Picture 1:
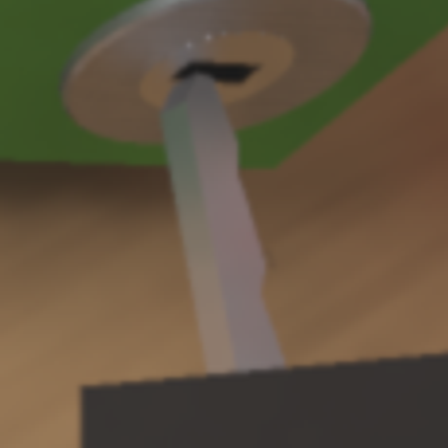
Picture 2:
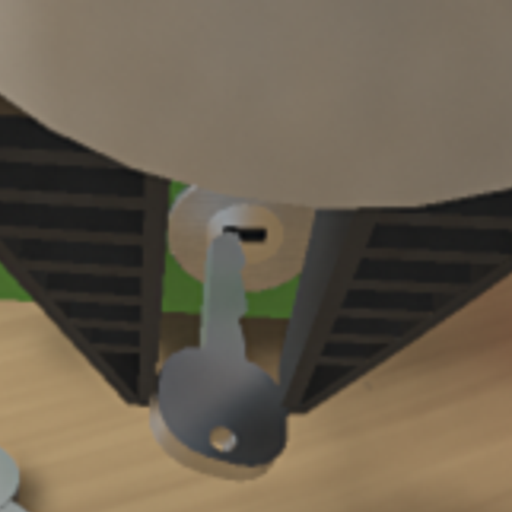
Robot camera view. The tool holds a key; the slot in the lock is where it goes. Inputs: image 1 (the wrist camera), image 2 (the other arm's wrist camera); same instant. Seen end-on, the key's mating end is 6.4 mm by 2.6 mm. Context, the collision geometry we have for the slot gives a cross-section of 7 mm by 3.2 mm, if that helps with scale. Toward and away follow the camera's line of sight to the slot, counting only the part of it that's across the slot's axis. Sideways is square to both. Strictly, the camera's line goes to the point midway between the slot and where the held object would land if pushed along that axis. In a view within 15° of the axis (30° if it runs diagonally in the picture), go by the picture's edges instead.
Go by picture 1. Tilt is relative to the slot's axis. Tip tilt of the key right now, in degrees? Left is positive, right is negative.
-4°

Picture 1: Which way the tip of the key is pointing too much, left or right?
It points too much to the right.

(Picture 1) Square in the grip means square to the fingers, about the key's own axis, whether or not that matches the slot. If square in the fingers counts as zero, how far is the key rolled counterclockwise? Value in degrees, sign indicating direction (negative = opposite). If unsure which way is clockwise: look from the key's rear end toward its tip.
-18

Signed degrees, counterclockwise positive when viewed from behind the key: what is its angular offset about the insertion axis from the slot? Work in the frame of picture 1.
-18

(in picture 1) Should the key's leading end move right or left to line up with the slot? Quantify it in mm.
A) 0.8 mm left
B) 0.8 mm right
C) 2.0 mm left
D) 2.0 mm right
D

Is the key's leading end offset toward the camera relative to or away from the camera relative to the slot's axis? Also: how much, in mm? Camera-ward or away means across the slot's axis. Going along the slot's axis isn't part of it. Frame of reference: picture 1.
toward, 1.4 mm

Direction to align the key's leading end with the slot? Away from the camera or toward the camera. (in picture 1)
away
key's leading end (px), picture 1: [192, 82]
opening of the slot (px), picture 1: [216, 72]
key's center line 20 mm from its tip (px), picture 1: [238, 319]
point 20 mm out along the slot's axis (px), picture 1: [279, 300]
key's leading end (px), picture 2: [229, 238]
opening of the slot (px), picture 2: [244, 234]
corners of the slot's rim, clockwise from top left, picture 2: [223, 225], [267, 228], [265, 243], [222, 241]
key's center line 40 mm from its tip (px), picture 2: [218, 435]
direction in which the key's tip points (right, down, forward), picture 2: [0.12, -0.60, 0.79]
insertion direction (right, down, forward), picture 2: [0.10, -0.55, 0.83]
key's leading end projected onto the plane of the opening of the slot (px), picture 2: [229, 234]
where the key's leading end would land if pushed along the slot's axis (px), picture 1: [189, 71]
